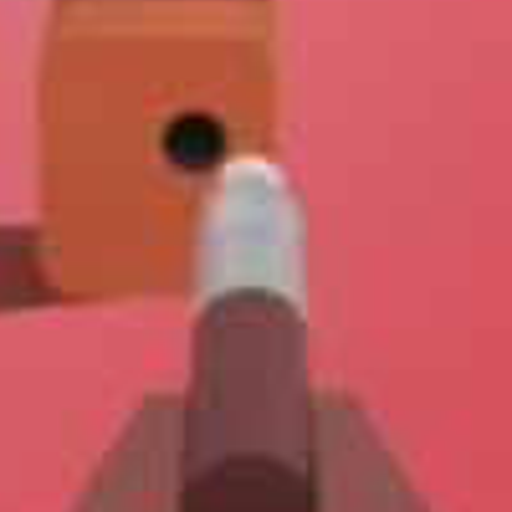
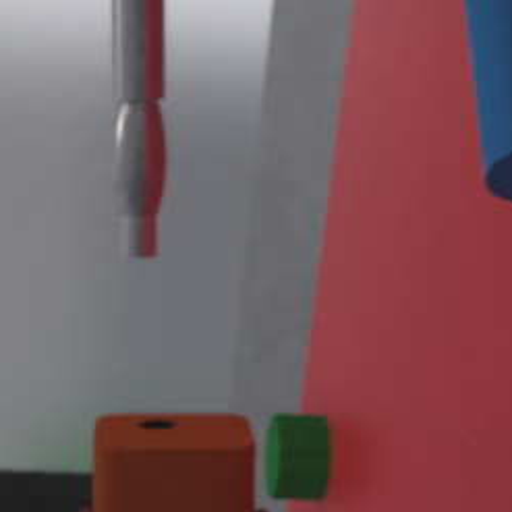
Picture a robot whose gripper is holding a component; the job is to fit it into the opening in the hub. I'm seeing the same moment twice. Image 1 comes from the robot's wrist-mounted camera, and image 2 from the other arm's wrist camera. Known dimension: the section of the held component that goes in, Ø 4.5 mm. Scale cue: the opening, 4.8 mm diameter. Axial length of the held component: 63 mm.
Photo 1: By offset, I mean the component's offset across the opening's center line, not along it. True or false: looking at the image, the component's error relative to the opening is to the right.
True
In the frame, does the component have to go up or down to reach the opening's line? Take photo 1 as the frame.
It has to go down in the frame.
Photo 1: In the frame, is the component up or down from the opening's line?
It's up from the line in the frame.
